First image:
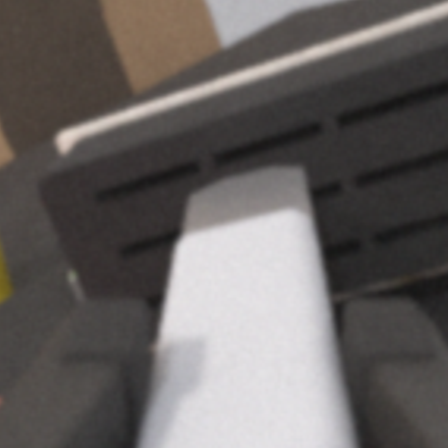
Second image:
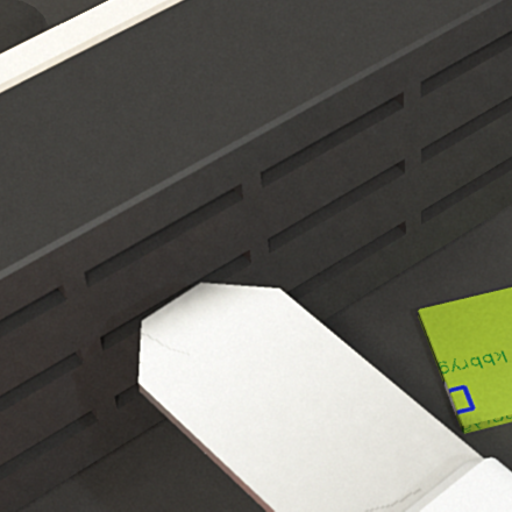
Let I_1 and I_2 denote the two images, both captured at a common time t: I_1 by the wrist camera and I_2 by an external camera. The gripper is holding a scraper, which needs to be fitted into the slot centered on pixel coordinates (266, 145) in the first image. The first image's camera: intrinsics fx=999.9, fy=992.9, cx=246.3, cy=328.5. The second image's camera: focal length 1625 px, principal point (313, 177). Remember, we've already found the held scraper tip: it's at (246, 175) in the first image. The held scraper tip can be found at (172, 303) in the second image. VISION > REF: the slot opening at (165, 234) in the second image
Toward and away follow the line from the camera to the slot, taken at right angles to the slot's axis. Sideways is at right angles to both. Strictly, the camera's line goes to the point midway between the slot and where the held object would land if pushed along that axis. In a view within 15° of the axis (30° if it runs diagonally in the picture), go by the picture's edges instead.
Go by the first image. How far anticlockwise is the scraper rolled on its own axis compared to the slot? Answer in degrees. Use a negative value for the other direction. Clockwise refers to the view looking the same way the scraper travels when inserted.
-5

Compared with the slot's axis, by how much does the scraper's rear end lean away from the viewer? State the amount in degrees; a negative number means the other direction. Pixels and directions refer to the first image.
-4

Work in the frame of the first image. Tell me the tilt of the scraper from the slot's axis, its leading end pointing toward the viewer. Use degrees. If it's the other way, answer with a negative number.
-4

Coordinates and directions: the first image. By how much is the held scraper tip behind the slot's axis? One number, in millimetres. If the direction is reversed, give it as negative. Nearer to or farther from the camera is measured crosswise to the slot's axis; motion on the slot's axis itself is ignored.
5.2

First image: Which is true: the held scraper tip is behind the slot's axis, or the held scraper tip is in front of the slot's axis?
behind

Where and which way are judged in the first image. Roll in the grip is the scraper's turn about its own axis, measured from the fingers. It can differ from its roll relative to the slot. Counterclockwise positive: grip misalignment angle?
+15°
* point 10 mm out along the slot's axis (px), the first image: (262, 158)
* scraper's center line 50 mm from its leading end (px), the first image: (246, 258)
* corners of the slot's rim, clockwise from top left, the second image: (83, 272), (241, 183), (243, 199), (87, 288)
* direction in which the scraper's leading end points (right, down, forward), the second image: [-0.68, -0.52, 0.52]
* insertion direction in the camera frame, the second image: [-0.59, -0.57, 0.57]
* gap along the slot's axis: 8.2 mm
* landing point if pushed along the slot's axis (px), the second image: (138, 266)
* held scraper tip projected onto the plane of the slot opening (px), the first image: (250, 164)
